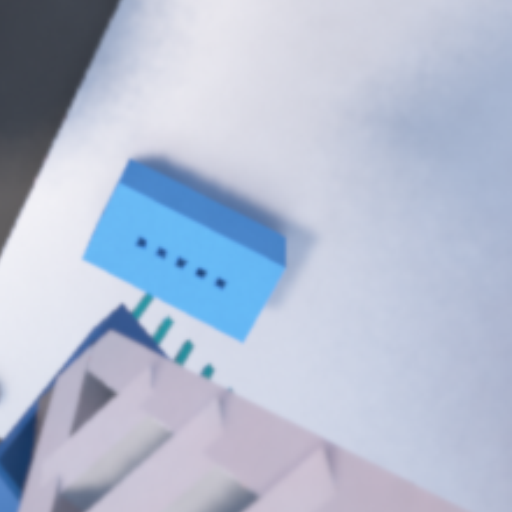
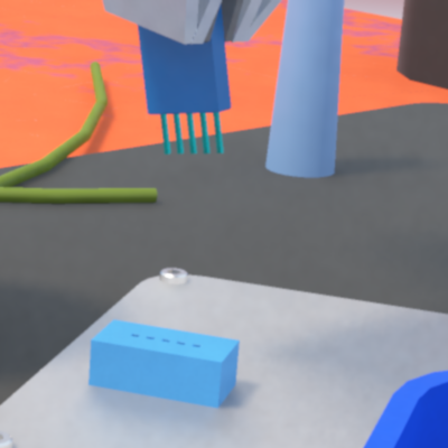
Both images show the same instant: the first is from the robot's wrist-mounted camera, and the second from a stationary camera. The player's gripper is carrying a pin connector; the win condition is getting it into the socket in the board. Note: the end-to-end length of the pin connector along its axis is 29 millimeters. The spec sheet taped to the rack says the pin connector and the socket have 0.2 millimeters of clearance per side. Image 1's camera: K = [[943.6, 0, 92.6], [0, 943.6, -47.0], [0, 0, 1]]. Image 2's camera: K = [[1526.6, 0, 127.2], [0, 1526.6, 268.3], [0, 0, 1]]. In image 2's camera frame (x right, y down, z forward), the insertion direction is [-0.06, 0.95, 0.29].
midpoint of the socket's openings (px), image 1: (181, 263)
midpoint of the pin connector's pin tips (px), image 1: (188, 344)
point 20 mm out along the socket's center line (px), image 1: (159, 366)
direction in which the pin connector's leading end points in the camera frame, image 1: [0.35, -0.07, 0.93]
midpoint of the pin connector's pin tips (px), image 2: (193, 153)
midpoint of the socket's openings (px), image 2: (165, 340)
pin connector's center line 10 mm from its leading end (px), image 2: (186, 90)
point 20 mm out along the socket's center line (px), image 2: (174, 218)
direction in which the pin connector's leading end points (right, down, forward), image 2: [0.12, 0.97, 0.21]
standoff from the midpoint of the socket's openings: 28.4 mm
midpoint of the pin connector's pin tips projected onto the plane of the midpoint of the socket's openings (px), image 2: (180, 323)
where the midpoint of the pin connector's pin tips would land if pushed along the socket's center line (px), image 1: (213, 200)

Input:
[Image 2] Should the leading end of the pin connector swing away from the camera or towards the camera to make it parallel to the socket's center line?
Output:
away

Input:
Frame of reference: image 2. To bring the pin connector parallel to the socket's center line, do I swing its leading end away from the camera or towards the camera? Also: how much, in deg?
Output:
5° away

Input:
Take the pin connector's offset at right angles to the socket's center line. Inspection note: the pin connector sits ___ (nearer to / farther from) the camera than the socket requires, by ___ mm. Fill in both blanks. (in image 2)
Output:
Farther from, 8.6 mm

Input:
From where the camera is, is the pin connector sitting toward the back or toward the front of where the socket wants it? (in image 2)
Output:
back

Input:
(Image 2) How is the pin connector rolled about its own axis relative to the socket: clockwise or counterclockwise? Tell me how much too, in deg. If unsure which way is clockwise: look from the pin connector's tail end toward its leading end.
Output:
19° clockwise

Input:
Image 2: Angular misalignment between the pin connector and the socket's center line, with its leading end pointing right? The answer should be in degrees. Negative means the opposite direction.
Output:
+10

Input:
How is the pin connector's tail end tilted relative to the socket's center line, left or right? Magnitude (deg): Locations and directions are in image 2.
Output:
10° left
